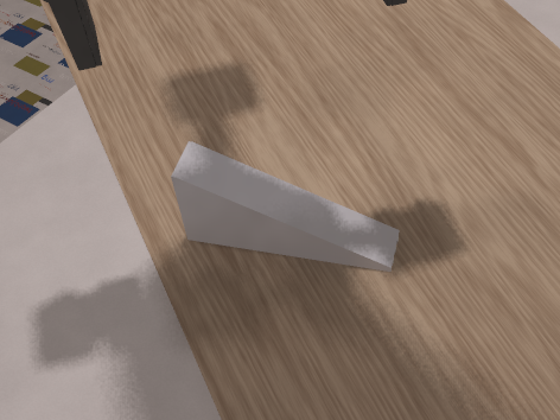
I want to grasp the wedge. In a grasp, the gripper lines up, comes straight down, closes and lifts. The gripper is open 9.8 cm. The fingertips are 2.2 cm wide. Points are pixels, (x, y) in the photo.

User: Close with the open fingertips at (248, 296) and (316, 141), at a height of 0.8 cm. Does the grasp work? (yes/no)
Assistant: yes
